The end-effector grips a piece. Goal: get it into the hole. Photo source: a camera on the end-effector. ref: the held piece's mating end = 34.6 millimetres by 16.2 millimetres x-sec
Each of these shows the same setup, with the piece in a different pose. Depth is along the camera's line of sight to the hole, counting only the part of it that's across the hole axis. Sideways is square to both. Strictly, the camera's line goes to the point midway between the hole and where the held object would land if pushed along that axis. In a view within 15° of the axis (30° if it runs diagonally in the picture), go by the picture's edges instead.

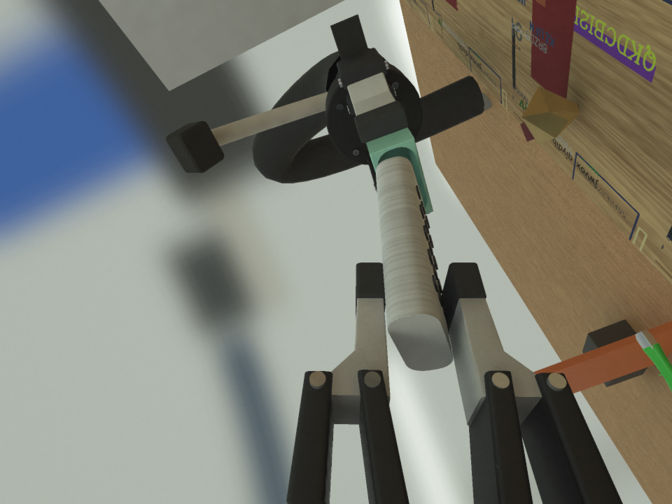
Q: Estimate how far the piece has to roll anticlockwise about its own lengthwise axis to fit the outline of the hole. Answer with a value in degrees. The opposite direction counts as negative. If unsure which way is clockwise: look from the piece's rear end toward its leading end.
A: -1
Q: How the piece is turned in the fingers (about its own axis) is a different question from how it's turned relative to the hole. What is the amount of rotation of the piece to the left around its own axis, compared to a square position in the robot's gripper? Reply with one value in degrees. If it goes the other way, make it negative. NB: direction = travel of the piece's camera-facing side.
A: 20

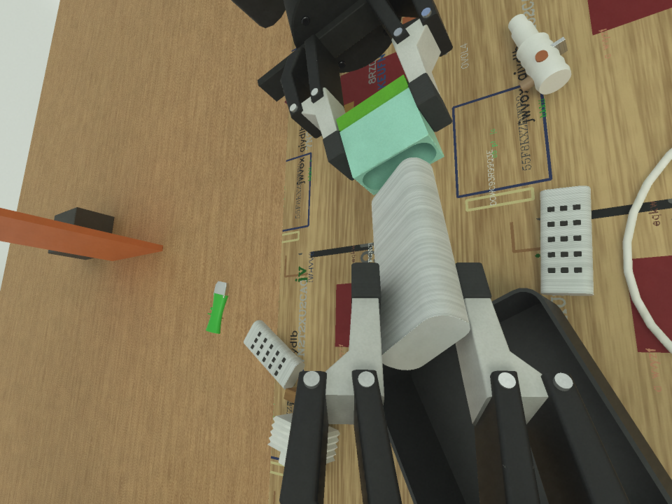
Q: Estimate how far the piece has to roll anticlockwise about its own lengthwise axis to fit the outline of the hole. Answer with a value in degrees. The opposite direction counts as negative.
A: -27
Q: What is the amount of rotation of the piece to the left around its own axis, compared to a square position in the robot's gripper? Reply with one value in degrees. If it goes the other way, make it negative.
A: -29

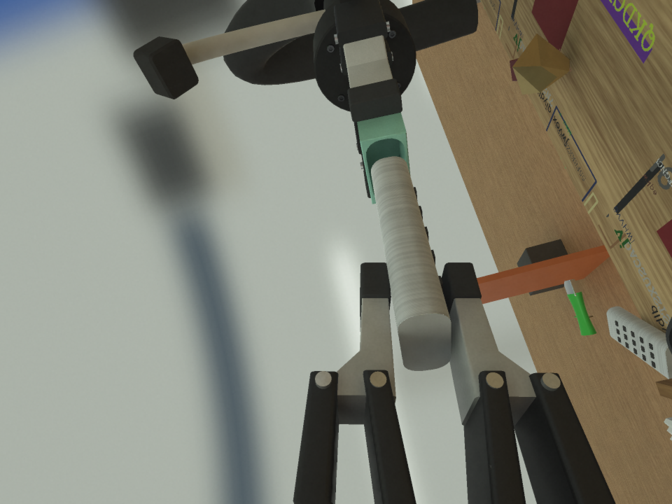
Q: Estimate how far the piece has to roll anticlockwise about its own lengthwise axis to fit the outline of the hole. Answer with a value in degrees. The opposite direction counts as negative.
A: 1
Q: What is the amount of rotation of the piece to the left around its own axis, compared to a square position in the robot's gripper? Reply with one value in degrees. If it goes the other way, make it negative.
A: 10

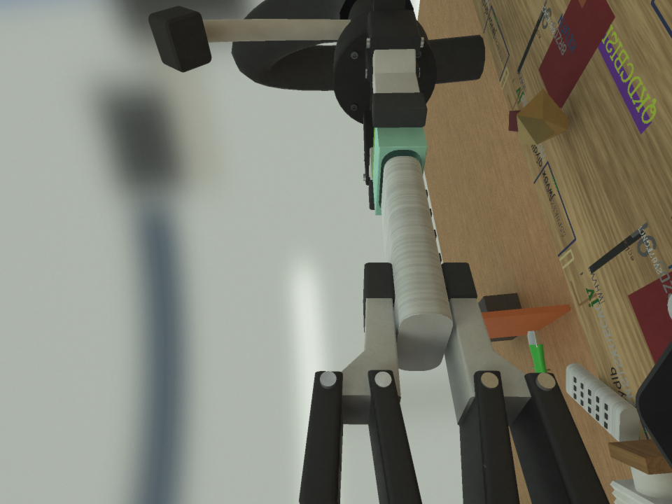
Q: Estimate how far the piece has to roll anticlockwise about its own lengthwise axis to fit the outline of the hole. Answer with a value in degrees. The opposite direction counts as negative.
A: 0
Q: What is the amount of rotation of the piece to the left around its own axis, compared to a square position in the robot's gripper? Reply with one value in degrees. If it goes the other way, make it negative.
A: 0

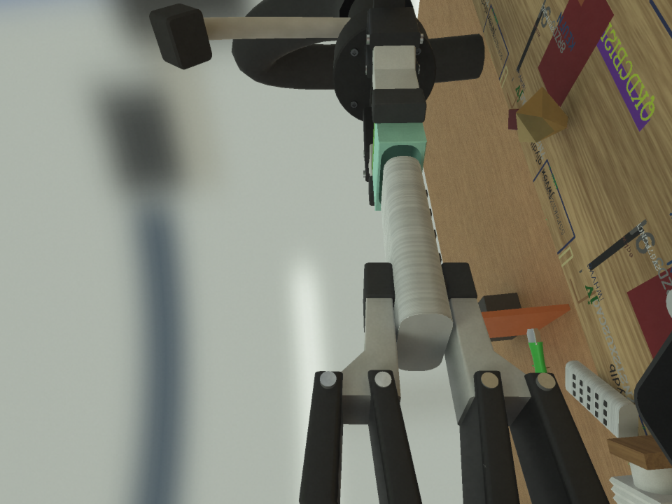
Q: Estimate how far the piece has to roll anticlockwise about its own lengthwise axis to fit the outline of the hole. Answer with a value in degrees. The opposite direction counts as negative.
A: 0
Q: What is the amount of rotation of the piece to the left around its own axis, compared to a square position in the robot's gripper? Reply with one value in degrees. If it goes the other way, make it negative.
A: 0

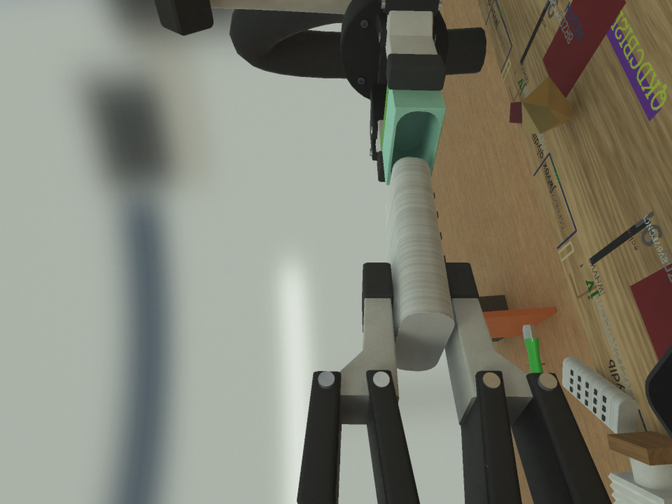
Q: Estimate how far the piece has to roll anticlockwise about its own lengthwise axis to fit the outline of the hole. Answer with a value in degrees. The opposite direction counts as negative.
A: 2
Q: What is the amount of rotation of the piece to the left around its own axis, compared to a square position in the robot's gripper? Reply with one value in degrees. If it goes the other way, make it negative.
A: -5

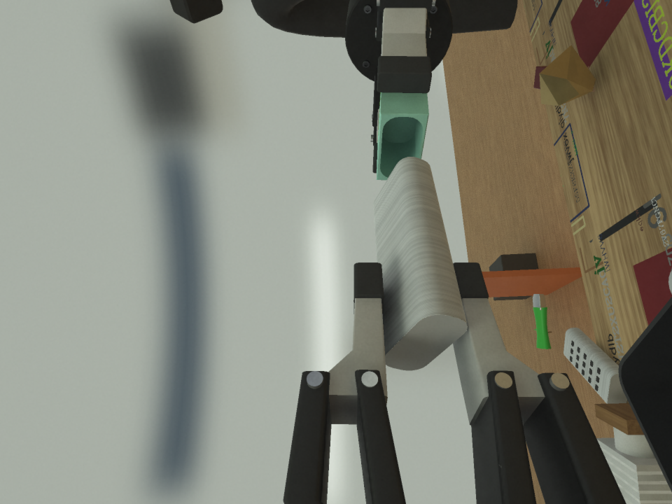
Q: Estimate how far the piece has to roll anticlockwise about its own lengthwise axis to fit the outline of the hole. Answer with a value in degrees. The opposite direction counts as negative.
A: 24
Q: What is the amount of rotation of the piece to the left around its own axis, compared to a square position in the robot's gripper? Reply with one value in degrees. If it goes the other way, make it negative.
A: -24

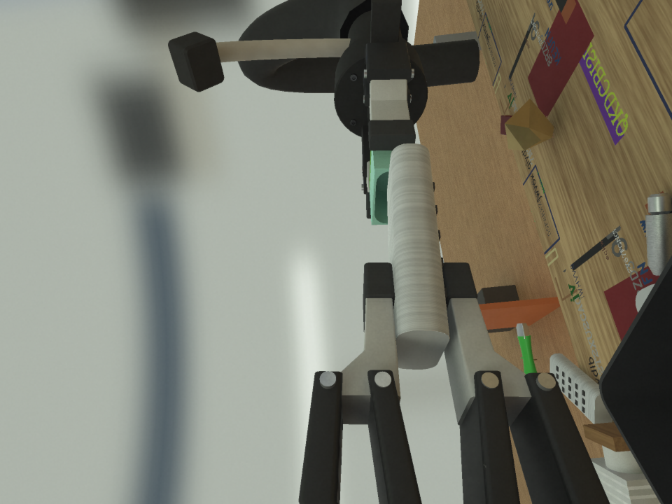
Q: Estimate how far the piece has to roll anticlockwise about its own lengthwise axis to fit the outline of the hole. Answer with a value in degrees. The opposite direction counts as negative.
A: 0
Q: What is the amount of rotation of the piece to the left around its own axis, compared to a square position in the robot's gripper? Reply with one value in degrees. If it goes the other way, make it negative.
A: 0
